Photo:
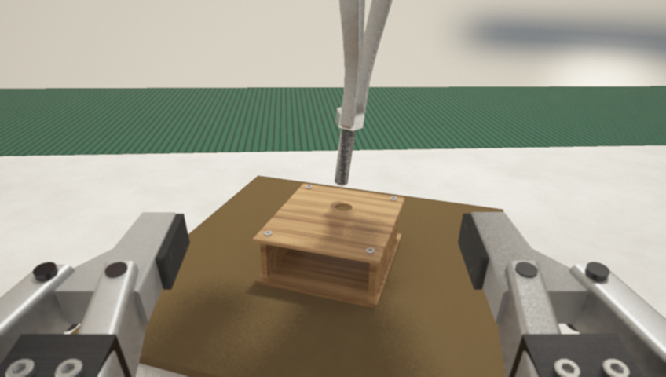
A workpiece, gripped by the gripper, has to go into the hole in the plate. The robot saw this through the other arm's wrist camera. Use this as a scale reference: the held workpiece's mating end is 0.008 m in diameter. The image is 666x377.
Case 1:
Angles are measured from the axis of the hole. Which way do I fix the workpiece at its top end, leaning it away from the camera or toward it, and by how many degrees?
Away from the camera, 6°
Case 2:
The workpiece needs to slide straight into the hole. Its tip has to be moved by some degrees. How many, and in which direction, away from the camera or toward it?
6 degrees, toward the camera.
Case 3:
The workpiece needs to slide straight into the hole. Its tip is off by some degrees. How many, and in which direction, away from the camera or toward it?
6 degrees, away from the camera.
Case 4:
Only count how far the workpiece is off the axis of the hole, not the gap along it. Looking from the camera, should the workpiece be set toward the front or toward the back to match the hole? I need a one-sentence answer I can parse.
It should be set toward the front.
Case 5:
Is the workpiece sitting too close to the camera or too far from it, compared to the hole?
Too far
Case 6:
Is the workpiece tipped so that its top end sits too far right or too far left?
right
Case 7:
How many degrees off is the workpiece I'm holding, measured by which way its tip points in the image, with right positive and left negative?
-6°
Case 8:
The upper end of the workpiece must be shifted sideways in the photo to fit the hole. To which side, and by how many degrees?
Left, 6°
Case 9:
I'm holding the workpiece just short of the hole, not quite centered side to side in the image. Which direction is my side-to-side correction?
Rightward.
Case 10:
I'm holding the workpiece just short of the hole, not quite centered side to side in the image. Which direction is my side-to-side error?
Leftward.
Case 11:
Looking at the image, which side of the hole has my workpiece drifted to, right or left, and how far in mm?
Left, 2 mm
